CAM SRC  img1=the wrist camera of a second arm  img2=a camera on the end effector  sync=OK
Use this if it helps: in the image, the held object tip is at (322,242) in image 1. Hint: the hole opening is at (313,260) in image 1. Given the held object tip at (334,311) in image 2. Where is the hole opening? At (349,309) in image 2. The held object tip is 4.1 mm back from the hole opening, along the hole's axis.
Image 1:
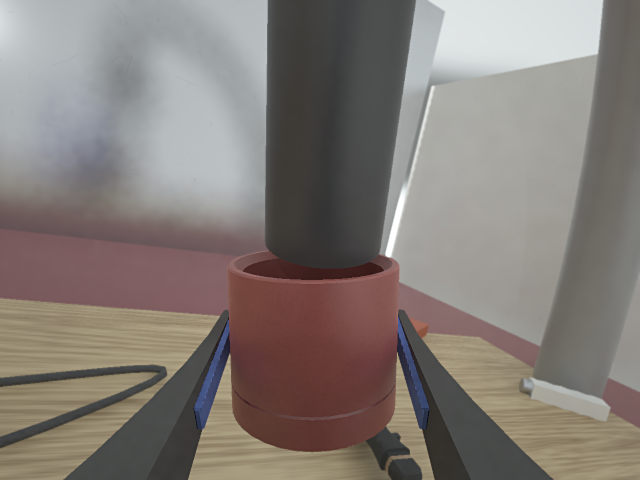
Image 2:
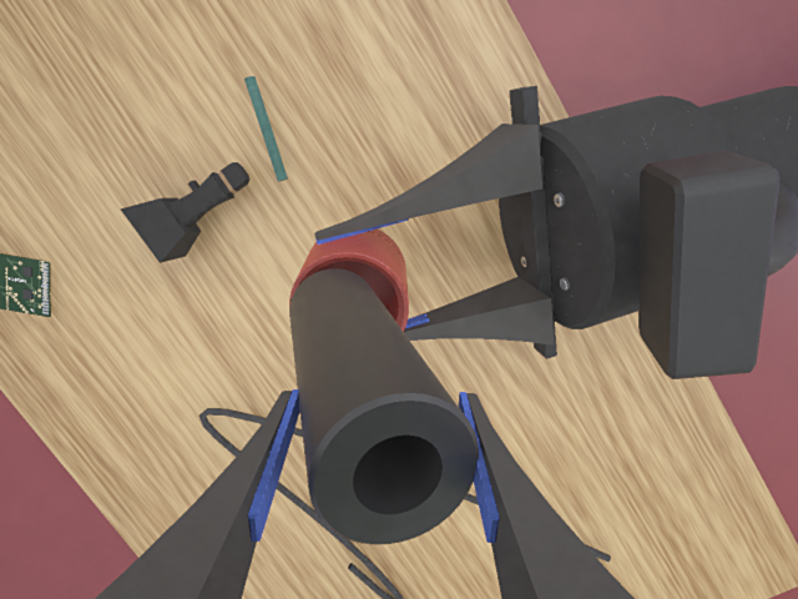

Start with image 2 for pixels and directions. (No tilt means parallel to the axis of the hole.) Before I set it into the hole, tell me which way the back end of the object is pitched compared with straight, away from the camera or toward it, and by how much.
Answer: Toward the camera by 10°
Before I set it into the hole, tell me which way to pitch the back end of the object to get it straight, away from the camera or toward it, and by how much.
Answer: Away from the camera by 10°
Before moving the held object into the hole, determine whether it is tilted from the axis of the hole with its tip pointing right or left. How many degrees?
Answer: left, 12°
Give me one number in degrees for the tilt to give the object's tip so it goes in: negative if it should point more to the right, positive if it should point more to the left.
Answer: -12°
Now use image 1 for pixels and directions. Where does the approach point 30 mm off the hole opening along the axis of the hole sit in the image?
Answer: (313,136)
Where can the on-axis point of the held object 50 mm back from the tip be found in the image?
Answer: (339,19)
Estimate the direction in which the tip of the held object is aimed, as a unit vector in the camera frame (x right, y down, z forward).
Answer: [-0.07, 0.92, 0.39]
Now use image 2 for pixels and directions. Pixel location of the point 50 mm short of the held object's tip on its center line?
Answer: (359,376)
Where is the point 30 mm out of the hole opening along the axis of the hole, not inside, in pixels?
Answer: (340,354)
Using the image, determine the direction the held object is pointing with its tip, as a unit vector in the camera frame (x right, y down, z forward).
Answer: [-0.25, -0.29, 0.92]
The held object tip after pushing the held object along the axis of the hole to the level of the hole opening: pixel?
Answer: (335,306)
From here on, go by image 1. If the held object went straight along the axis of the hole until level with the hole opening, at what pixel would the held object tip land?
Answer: (322,257)
